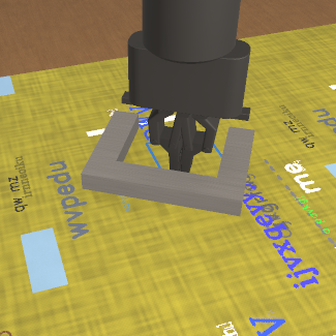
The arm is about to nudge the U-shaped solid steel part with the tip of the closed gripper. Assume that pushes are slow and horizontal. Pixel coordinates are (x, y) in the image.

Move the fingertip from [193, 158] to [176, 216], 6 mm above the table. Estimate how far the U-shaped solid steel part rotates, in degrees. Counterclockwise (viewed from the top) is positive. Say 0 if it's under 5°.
-15

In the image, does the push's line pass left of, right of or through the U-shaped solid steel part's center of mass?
Right of it

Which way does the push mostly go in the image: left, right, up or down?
down
